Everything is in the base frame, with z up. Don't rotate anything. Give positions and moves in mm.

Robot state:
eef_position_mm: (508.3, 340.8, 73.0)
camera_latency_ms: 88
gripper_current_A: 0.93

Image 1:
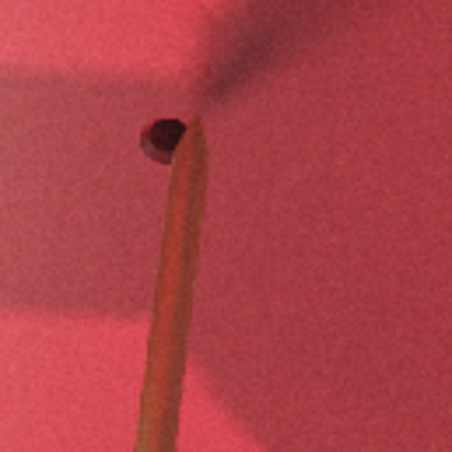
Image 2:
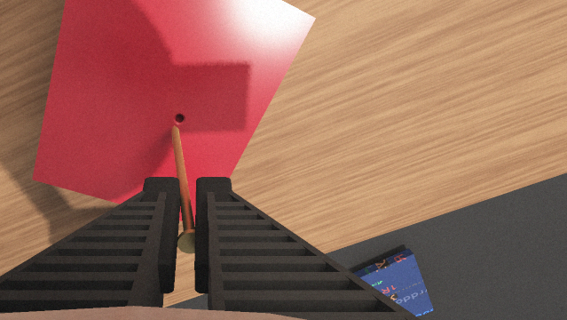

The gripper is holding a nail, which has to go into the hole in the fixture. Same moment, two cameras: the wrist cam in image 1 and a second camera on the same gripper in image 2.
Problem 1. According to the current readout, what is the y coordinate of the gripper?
340.8
